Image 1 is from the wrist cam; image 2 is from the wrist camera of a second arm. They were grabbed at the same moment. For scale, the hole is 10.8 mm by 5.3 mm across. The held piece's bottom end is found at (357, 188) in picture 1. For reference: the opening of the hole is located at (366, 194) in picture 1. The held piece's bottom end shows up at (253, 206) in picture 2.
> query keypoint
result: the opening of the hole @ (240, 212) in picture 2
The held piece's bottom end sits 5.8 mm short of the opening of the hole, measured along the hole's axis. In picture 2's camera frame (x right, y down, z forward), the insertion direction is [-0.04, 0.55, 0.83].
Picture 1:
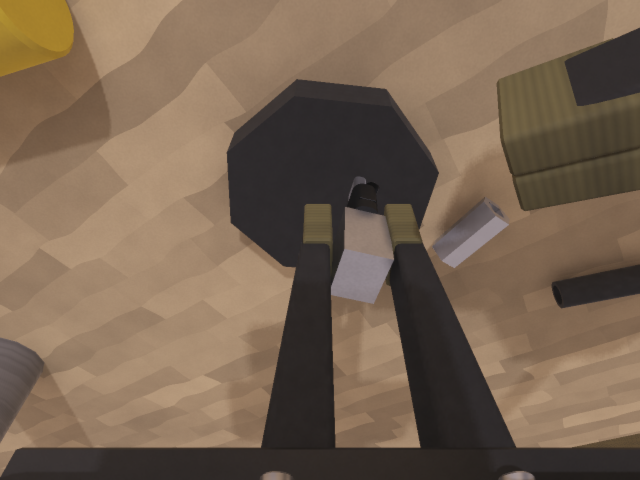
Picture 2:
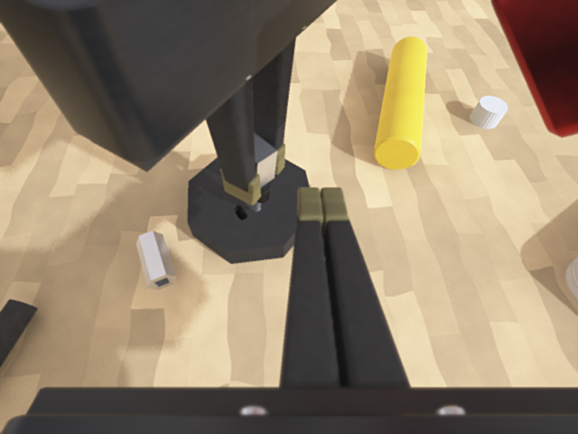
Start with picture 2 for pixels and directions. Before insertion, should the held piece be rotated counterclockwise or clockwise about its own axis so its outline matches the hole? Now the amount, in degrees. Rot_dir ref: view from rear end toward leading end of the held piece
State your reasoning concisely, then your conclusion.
Across its leading end, its midline runs from (247, 201) to (258, 211)
Matched to the hole, that would run from (249, 200) to (256, 212)
So it's rolled about 15° counterclockwise
So: Clockwise, 15°
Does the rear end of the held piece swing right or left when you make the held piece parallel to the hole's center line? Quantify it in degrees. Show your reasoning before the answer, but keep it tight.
Leading end at (253, 206)
30 mm back along its center line: (254, 170)
If it were straight, that would be at (249, 171)
The difference has a component of 4.9 px right
At about 2.02 px/mm, that's 4.9 / 2.02 = 2.4 mm
Its rear end leans asin(2.4 / 30) = 5° that way, so its leading end points left
So: Left, 5°
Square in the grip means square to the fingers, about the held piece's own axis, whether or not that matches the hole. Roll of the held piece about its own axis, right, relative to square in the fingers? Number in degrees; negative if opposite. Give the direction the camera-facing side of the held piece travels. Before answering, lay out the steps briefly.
Across its leading end, its midline runs from (247, 201) to (258, 211)
Square in the fingers, that would run from (246, 202) to (259, 209)
So it's rolled about 13° left
So: -13
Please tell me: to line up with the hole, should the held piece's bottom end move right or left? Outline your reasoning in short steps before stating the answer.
Leading end at (253, 206), hole at (240, 212)
Gap along the axis ≈ 5.8 mm
Pushed straight in, it lands at (253, 211)
Its miss has a component of 13.4 px right
Scale that way ≈ 1.71 px/mm
Offset = 13.4 / 1.71 = 7.8 mm
So: Left
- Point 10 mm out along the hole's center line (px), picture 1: (369, 210)
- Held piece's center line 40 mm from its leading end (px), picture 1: (359, 262)
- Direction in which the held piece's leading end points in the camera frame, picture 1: [0.06, -0.60, 0.80]
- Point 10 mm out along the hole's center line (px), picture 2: (238, 202)
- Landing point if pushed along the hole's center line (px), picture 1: (356, 179)
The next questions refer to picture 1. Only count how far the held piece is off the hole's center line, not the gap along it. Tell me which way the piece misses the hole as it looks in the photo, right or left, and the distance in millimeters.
Left, 3.2 millimeters
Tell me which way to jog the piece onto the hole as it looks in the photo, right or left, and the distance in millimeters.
Right, 3.2 millimeters
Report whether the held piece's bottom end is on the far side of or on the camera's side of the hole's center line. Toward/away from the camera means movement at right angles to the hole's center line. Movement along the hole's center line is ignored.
Camera's side
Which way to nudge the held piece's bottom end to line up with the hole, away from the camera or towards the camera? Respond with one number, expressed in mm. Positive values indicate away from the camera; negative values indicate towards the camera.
7.2
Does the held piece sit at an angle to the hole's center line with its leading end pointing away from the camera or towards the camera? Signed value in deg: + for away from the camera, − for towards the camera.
4
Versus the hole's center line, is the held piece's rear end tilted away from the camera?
No
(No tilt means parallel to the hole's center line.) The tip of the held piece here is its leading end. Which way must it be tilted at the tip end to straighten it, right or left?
left
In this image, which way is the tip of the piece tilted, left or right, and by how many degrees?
Right, 2 degrees
